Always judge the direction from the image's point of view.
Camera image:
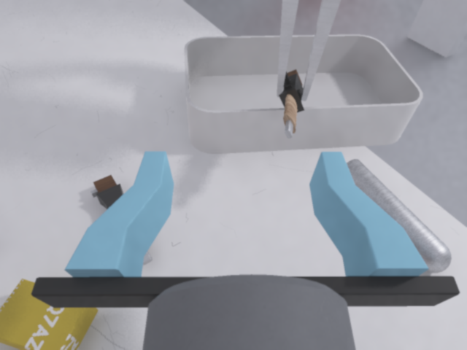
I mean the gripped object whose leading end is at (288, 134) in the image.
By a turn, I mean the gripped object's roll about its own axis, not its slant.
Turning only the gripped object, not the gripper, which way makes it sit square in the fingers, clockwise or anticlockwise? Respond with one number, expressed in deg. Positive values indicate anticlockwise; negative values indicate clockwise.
-32

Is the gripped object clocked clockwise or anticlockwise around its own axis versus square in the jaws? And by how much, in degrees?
32 deg anticlockwise
